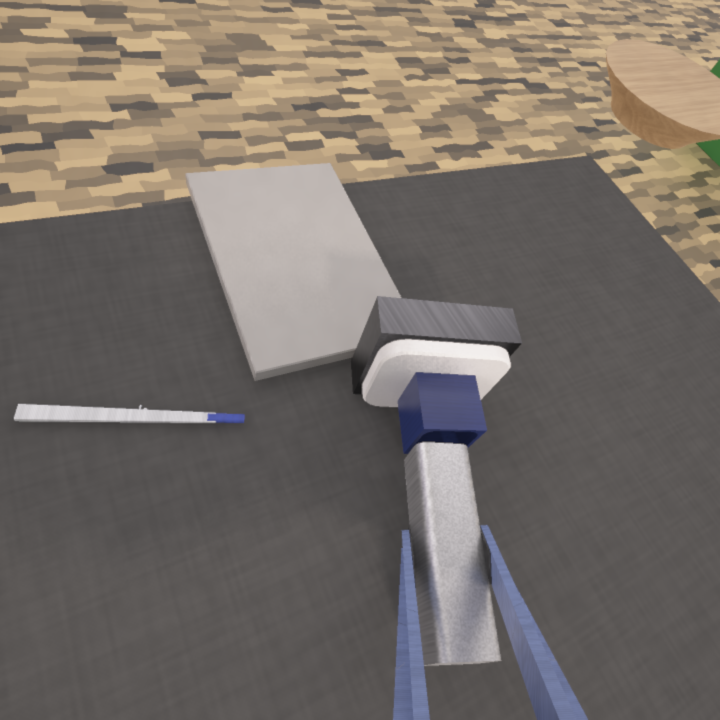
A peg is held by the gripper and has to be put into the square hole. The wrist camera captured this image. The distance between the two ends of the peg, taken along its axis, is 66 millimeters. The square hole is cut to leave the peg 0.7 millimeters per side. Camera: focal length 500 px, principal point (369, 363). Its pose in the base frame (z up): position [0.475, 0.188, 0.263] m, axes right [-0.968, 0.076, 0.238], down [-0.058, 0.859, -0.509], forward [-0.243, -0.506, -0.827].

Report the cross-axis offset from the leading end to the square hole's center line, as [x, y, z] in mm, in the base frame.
[-3.7, 0.0, 1.1]
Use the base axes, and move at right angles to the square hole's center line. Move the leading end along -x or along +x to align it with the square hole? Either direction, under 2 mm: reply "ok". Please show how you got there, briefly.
Move right ≈ 3.8 mm, along [-0.91, 0.00, 0.40]
Move farther from the camera ≈ 0.4 mm, along [-0.40, 0.00, -0.91]
x: 3.8 × -0.91 + 0.4 × -0.4 = -3.6 mm
So: -x
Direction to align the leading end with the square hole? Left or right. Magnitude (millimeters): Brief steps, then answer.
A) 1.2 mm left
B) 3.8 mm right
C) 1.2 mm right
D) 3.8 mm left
Leading end at (435, 454), square hole at (443, 442)
Gap along the axis ≈ 4.2 mm
Pushed straight in, it lands at (433, 443)
Its miss has a component of 10.3 px left
Scale that way ≈ 2.71 px/mm
Offset = 10.3 / 2.71 = 3.8 mm
So: B
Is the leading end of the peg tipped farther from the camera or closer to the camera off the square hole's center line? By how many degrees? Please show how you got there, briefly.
If it were straight, the peg would be seen about 71° from end-on
It's seen about 68° from end-on
Its back end leans 71 - 68 = 3° closer to the camera, so its leading end points farther from the camera
So: farther, 3°
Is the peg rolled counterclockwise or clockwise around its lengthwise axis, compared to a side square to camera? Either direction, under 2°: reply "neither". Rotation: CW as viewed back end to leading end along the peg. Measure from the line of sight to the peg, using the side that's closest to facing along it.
clockwise
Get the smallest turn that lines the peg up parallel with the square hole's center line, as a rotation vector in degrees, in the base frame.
[-2, 0, 2]
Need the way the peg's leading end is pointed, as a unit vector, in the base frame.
[-0.04, -1.00, -0.03]
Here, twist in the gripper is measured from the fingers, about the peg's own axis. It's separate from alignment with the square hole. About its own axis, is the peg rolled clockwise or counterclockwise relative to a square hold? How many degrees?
clockwise, 17°
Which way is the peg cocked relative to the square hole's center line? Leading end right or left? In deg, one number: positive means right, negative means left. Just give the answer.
2
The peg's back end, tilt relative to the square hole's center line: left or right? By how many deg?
left, 2°
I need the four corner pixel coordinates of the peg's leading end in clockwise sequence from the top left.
(417, 441), (470, 444), (450, 465), (401, 463)
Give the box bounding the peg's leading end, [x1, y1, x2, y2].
[401, 441, 470, 465]
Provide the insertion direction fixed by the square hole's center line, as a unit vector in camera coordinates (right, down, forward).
[-0.08, -0.86, 0.51]
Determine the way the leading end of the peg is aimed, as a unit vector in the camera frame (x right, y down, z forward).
[-0.04, -0.84, 0.54]
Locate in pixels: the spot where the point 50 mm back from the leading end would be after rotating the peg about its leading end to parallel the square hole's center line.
(457, 604)
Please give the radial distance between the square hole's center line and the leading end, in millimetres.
3.8 mm
